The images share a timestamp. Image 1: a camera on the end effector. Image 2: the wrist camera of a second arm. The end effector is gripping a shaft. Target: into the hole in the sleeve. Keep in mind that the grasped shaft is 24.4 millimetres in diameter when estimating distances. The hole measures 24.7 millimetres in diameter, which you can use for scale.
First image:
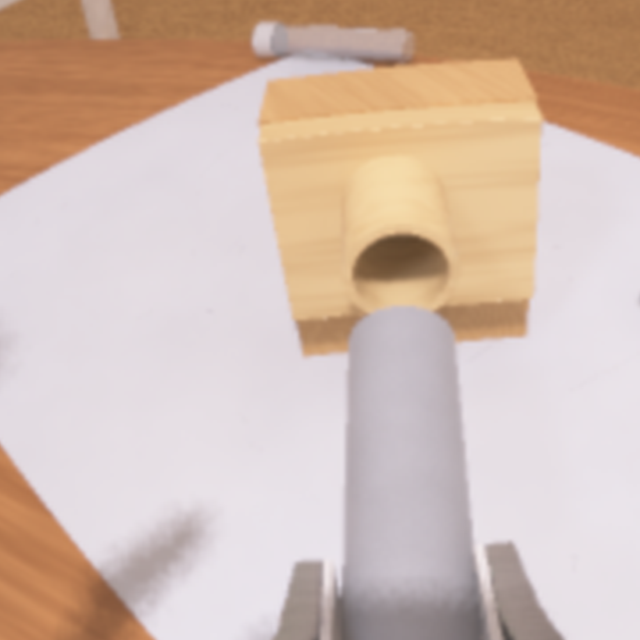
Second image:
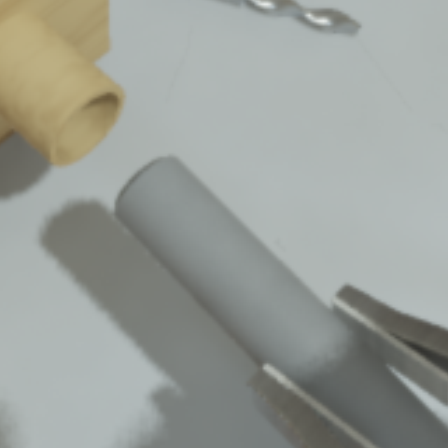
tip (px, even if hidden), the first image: (401, 339)
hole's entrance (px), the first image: (401, 274)
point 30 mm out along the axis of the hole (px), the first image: (409, 353)
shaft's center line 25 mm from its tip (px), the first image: (404, 422)
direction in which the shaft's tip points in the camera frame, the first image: [-0.05, -0.77, 0.64]
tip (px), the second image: (141, 183)
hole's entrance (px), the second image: (88, 126)
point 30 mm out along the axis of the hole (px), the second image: (161, 192)
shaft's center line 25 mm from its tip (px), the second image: (202, 245)
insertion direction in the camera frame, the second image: [-0.70, -0.62, 0.36]
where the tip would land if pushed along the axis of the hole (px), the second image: (85, 132)
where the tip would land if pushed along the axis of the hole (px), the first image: (396, 279)
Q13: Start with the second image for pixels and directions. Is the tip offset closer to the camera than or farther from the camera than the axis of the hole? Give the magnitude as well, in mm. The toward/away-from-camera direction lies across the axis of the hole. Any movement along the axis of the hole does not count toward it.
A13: 0.8 mm farther
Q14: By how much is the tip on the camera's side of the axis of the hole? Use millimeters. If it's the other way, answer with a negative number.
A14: -0.8
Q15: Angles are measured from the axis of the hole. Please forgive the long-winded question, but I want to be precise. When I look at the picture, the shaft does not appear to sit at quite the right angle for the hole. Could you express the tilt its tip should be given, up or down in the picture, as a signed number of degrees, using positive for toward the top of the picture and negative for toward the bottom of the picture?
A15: -3.4°
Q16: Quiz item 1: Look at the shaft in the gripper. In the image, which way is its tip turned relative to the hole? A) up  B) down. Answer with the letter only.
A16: A
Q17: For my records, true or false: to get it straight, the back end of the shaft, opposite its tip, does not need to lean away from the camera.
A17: True
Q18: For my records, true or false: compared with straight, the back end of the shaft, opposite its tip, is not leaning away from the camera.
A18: False
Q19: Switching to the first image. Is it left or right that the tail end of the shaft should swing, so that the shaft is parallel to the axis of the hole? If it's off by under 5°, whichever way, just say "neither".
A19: neither
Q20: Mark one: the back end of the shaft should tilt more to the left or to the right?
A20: right
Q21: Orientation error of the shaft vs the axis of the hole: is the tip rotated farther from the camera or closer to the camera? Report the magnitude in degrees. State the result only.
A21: 2.9° closer
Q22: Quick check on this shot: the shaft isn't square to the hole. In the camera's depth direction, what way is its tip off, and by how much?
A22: Toward the camera, 2.9°
